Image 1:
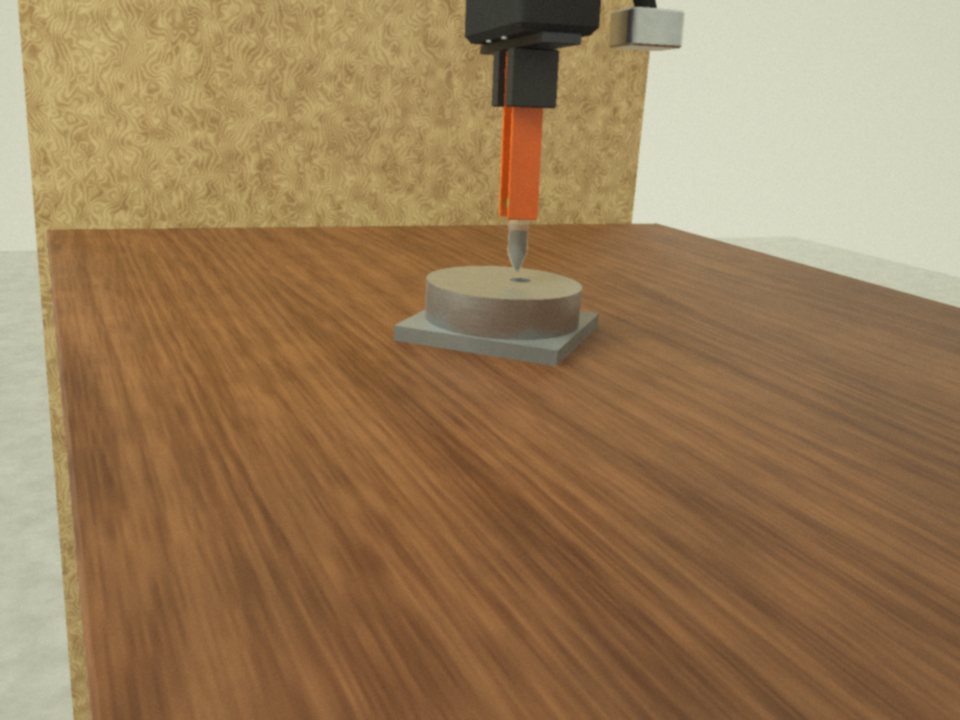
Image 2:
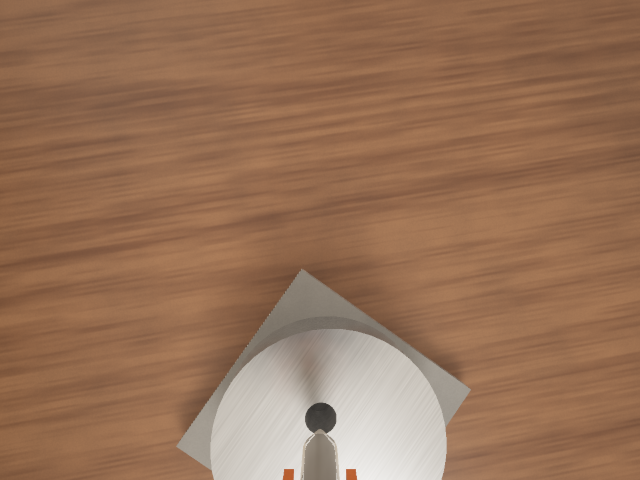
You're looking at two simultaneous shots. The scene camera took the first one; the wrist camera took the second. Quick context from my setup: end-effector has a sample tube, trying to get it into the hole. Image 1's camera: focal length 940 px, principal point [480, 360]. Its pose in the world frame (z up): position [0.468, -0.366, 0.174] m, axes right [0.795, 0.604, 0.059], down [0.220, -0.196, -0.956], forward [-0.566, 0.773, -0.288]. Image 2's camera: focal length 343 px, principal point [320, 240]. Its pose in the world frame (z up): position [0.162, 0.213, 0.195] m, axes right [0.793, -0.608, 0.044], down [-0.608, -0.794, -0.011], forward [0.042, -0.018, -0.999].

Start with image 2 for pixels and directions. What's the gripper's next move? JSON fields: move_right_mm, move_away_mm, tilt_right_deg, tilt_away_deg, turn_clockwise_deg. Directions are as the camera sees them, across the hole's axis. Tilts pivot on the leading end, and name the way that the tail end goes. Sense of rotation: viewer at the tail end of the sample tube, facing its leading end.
{"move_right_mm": 0.9, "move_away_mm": -2.9, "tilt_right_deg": 3, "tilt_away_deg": 0, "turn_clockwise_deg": 0}
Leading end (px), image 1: [516, 270]
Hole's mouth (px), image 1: [520, 280]
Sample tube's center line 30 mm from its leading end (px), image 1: [518, 225]
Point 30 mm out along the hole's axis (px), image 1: [523, 235]
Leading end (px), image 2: [320, 433]
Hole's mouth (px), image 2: [320, 418]
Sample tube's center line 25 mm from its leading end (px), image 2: [320, 474]
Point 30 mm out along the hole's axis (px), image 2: [324, 462]
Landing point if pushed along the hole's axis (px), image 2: [319, 425]
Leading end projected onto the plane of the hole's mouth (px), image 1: [516, 279]
